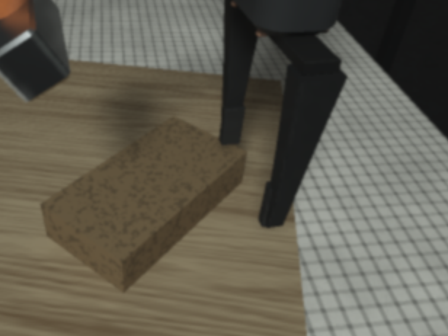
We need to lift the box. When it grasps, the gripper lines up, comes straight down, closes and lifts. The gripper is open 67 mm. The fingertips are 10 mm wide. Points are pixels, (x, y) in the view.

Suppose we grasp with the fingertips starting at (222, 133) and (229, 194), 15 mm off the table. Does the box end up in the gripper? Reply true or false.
false
